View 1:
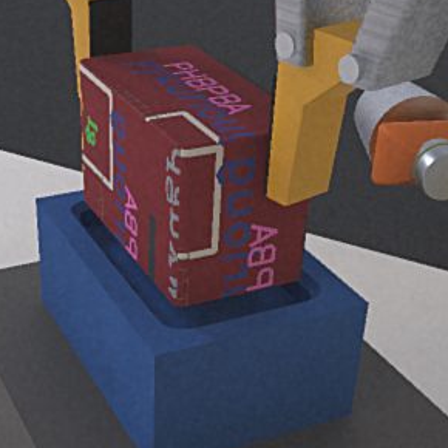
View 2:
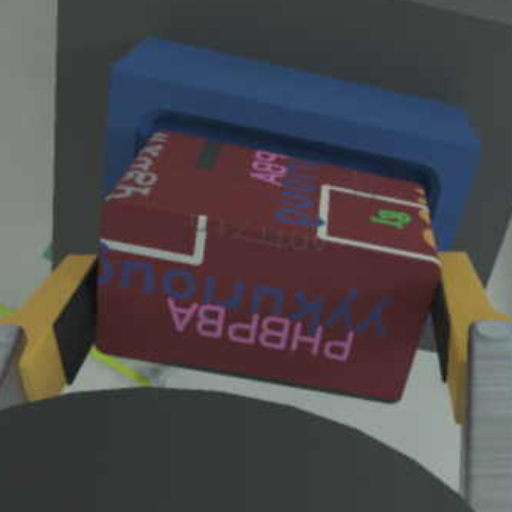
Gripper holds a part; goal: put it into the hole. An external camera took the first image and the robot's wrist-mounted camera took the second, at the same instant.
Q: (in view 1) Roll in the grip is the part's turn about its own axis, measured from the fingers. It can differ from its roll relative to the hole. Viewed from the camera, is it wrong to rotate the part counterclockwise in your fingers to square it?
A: No
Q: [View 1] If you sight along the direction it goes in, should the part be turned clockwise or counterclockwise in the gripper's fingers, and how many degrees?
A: Counterclockwise, 13 degrees
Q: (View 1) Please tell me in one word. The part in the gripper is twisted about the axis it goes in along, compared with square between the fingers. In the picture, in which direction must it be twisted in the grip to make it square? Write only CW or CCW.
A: CCW
